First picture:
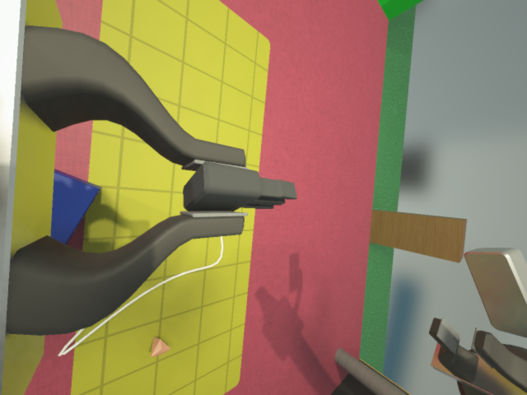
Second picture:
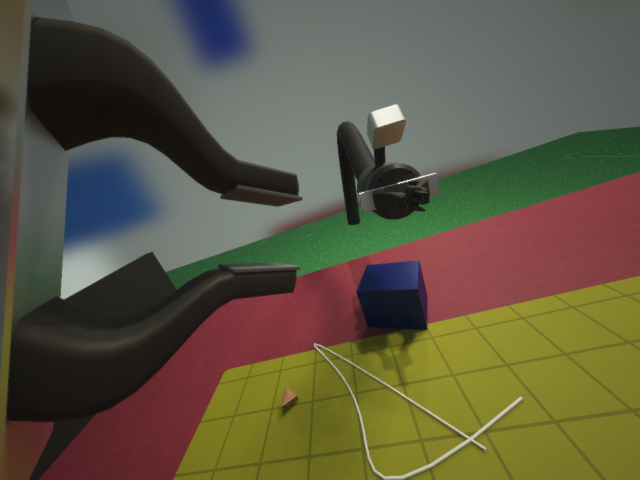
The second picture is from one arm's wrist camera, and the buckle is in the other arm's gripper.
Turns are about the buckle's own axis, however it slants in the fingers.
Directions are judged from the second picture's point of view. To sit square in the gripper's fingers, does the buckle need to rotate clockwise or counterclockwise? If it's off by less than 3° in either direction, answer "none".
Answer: counterclockwise

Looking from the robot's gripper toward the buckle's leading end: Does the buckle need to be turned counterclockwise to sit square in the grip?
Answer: no
